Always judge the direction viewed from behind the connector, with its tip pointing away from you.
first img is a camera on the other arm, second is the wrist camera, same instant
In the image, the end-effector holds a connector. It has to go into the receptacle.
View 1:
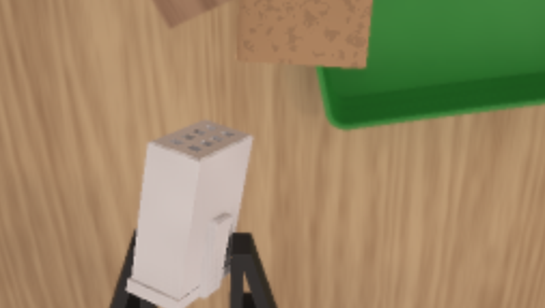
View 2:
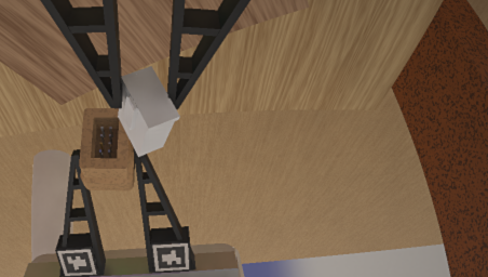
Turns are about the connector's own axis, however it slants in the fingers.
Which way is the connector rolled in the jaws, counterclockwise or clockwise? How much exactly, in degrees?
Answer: 28° counterclockwise
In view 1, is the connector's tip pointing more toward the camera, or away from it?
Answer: Toward
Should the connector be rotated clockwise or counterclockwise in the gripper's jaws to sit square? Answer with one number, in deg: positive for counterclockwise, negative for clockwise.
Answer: -28
